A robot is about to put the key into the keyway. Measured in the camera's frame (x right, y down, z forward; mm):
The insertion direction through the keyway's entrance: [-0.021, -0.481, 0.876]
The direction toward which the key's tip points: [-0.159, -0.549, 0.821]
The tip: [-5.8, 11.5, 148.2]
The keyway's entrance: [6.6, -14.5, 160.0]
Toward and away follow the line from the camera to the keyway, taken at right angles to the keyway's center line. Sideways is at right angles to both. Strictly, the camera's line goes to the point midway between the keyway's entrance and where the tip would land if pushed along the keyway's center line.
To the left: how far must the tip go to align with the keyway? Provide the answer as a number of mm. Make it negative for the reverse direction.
-14
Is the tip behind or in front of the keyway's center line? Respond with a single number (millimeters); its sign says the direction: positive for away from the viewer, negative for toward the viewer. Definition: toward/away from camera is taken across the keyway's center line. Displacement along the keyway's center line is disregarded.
17
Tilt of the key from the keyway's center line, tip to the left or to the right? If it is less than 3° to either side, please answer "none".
Left
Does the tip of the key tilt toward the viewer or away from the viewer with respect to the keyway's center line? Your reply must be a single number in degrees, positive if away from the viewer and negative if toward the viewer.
-5
